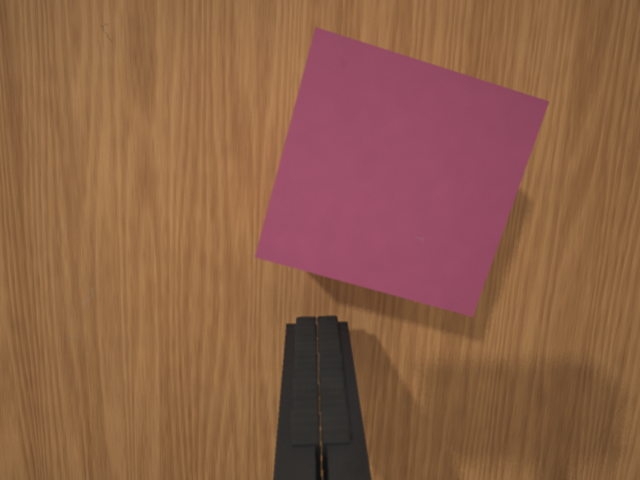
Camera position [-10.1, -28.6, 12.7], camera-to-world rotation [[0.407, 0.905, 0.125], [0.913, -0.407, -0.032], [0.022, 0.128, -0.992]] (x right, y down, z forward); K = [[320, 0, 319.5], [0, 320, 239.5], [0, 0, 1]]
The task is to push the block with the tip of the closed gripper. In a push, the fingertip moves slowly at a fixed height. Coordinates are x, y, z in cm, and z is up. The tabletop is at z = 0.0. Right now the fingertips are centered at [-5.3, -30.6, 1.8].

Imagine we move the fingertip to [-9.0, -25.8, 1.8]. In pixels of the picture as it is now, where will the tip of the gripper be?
[400, 194]

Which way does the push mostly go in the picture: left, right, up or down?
up

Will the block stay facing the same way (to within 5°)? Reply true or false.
false
